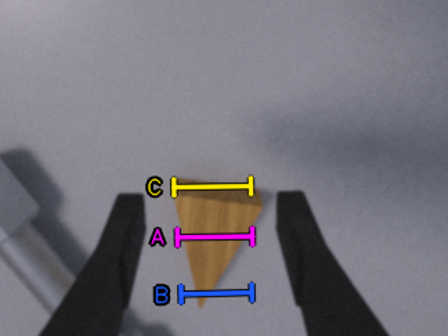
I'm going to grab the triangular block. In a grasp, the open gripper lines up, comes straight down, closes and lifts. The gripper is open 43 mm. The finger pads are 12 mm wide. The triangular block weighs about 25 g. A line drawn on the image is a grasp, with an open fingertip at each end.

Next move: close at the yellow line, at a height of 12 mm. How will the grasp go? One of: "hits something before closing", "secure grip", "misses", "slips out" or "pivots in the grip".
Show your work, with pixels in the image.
Open fingertips: (173, 187) and (250, 186)
Way in: a finger hits the triangular block at (253, 206).
Answer: hits something before closing
